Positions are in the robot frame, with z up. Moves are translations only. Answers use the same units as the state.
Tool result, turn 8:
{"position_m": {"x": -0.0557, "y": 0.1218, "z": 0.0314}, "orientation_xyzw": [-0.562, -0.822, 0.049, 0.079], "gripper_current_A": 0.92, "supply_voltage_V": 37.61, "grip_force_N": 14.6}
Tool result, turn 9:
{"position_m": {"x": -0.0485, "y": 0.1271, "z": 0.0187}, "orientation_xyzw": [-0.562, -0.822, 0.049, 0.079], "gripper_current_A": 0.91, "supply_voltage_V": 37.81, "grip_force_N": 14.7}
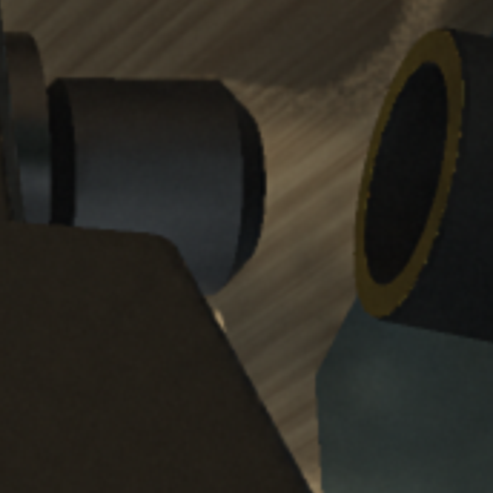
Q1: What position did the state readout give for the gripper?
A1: {"x": -0.0485, "y": 0.1271, "z": 0.0187}

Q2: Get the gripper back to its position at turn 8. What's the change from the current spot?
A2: {"x": -0.0072, "y": -0.0053, "z": 0.0127}
